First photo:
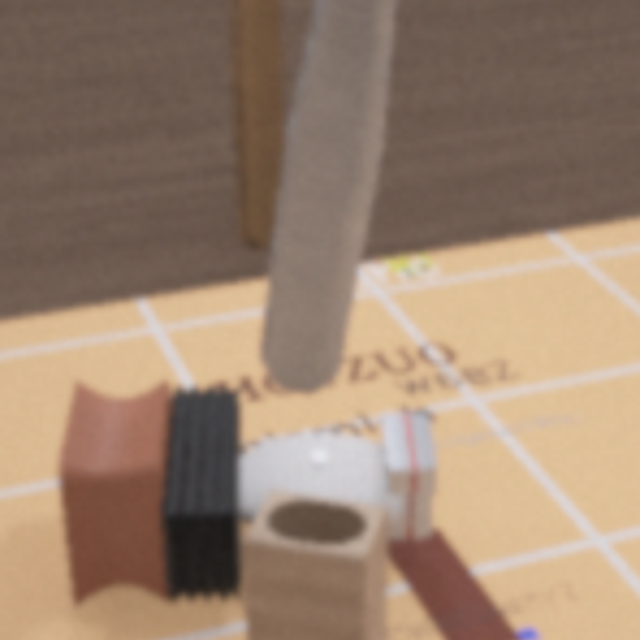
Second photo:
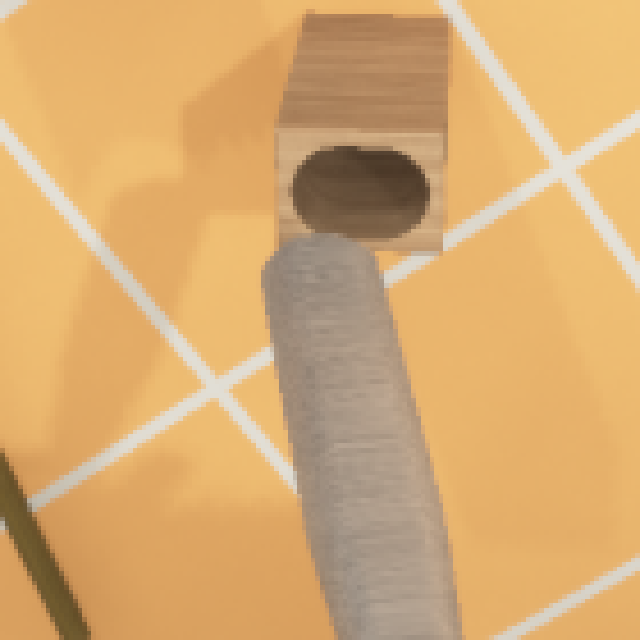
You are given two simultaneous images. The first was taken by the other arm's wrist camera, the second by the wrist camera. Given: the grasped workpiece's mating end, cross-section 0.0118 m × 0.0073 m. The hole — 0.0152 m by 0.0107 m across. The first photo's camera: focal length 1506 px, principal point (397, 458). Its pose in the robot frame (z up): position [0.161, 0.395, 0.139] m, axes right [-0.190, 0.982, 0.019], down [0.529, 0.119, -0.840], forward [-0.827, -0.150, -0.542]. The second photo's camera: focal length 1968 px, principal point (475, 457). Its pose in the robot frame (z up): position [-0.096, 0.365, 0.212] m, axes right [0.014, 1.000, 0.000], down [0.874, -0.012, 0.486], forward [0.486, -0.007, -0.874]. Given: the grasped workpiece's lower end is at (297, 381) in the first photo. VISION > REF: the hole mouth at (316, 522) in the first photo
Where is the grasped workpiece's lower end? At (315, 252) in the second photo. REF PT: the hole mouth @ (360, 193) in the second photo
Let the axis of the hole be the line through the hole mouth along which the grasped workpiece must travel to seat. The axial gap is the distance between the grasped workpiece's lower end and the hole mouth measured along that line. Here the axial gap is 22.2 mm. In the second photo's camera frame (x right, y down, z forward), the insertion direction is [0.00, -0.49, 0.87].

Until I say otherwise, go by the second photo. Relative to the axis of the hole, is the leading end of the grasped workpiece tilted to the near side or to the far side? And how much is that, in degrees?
Near side, 9 degrees

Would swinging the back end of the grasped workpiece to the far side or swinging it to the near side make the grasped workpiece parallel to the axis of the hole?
Near side

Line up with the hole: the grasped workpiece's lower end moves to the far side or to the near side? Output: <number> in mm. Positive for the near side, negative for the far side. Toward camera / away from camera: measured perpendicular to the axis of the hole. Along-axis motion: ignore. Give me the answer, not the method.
-2

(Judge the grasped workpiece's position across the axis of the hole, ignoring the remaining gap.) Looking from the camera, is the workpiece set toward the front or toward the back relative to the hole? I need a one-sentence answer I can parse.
It is set toward the front.

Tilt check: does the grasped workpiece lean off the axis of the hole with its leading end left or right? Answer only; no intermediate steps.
Left

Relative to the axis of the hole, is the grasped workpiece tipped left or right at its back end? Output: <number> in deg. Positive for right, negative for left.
12

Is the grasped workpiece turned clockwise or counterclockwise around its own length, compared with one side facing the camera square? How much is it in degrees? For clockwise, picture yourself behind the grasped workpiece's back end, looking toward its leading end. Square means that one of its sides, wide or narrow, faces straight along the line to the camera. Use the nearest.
Clockwise, 8 degrees
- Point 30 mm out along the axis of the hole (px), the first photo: (314, 344)
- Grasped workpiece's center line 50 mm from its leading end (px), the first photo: (344, 75)
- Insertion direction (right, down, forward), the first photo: [-0.02, 0.84, 0.54]
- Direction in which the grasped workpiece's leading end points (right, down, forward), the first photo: [-0.16, 0.69, 0.71]
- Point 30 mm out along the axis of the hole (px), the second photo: (344, 308)
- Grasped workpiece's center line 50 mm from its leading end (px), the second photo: (391, 597)
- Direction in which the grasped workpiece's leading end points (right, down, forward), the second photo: [-0.18, -0.63, 0.75]
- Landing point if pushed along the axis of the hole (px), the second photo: (329, 172)
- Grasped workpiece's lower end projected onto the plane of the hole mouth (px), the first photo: (299, 509)

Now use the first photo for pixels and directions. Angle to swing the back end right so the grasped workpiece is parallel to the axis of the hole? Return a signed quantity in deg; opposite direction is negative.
-7

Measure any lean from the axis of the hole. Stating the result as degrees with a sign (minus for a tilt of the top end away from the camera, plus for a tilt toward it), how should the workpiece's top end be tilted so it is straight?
-13°

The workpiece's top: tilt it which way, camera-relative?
Away from the camera.
